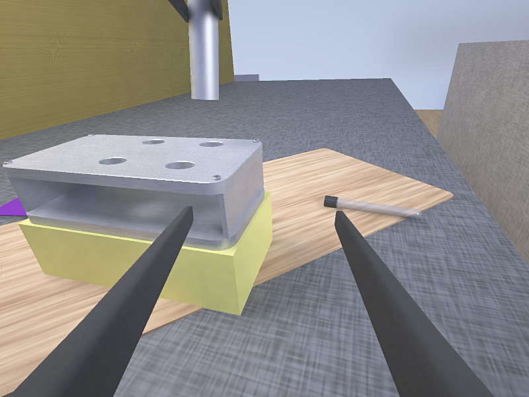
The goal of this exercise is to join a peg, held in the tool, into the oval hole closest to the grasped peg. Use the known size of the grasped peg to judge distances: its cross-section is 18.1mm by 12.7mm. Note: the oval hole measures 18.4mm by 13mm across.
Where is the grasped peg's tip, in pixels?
(205, 99)
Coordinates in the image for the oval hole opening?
(211, 144)
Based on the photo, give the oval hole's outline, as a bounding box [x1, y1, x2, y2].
[199, 141, 223, 146]
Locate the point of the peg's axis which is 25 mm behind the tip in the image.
(204, 57)
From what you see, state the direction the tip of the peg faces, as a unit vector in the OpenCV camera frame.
[-0.05, 0.93, 0.36]
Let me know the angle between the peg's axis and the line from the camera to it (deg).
87
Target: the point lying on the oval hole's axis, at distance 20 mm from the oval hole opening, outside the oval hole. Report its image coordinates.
(207, 115)
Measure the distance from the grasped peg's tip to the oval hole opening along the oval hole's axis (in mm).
31
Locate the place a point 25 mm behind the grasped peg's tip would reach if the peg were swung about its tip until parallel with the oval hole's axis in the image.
(199, 57)
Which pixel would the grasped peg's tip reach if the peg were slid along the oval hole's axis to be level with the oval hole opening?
(211, 144)
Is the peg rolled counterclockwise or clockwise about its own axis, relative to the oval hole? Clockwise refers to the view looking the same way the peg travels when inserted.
counterclockwise
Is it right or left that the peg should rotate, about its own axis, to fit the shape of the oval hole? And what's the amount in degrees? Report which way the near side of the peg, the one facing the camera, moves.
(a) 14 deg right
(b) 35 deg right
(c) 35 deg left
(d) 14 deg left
d
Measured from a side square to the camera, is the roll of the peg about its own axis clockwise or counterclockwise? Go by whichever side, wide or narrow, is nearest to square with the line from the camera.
clockwise
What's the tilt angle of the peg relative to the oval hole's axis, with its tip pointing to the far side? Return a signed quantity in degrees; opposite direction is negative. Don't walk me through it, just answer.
-5
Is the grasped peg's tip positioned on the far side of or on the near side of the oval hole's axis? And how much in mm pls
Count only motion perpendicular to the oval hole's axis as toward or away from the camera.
Hard to tell from this view: somewhere between 8 mm to the near side and 4 mm to the far side. A closer look or another angle would help.
